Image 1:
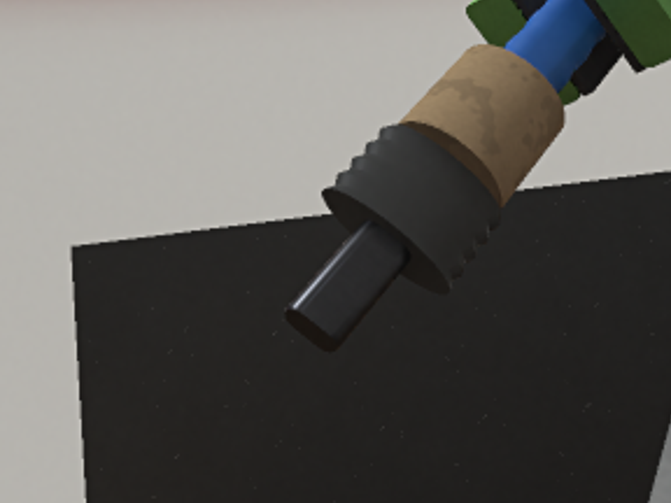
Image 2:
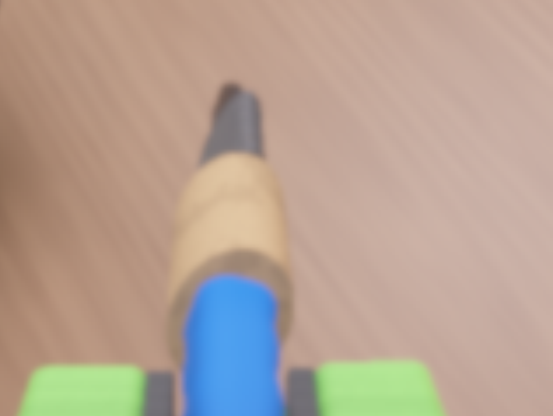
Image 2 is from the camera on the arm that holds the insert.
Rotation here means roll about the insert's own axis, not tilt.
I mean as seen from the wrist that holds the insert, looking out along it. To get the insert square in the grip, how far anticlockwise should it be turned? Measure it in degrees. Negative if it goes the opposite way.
17
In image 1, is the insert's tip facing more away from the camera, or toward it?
Toward
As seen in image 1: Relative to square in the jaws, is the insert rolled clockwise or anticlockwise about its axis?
Anticlockwise
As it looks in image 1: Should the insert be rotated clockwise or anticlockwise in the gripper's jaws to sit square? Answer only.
Clockwise
